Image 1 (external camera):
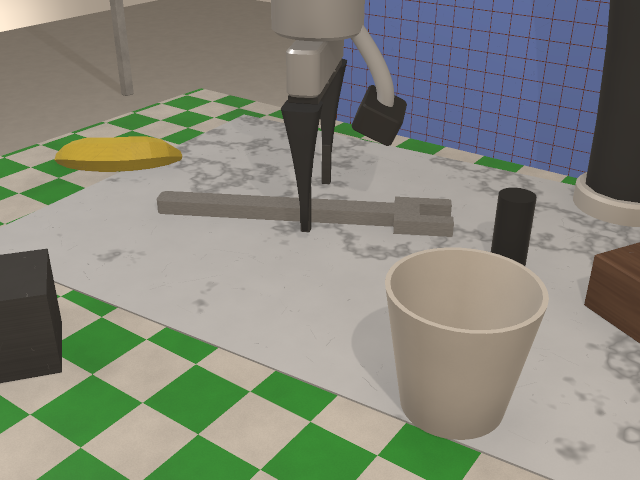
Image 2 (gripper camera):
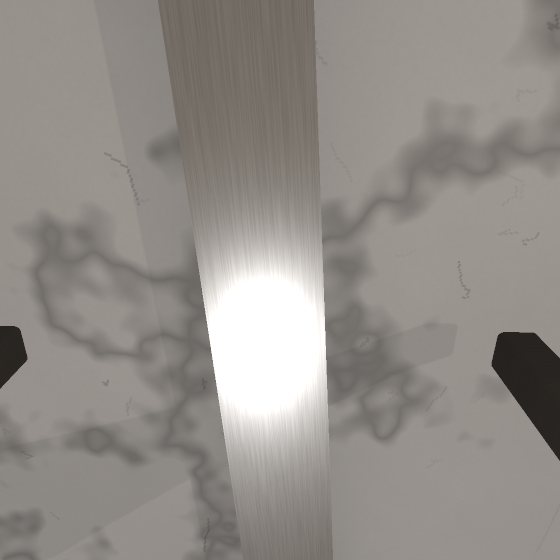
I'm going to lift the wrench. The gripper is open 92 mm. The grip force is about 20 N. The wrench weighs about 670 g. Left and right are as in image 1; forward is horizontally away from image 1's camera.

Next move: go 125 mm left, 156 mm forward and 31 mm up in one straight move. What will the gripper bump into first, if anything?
Nothing
